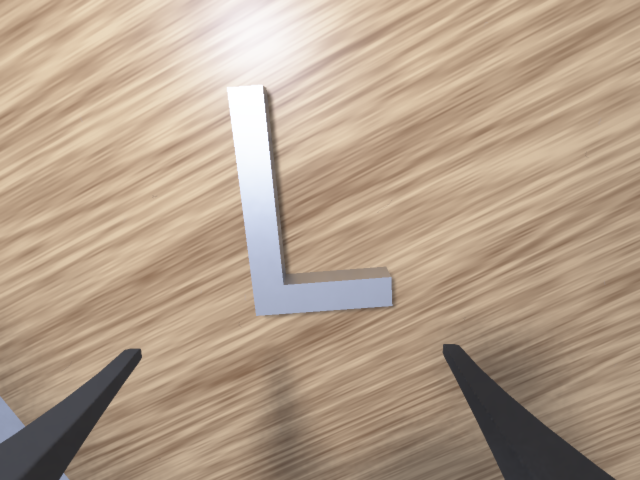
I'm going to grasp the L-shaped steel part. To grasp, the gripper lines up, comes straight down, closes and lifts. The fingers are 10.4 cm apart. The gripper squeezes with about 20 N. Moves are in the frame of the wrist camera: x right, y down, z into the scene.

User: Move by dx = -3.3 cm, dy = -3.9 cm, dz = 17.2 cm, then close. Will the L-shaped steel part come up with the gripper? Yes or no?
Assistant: Yes

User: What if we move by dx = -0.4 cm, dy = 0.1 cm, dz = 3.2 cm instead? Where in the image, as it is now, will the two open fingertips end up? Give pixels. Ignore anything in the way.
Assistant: (165, 335) and (412, 331)

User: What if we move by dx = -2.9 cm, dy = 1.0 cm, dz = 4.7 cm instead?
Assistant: (122, 348) and (350, 344)

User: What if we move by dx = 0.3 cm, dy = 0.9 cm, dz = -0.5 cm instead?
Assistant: (145, 384) and (457, 379)

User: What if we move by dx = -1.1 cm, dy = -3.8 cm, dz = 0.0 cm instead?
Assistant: (109, 241) and (410, 237)

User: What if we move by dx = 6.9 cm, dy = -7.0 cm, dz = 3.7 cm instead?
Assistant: (337, 168) and (578, 164)

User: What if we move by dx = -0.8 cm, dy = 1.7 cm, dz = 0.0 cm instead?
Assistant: (117, 403) and (418, 398)

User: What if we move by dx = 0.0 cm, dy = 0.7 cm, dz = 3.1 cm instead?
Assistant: (173, 350) and (422, 346)
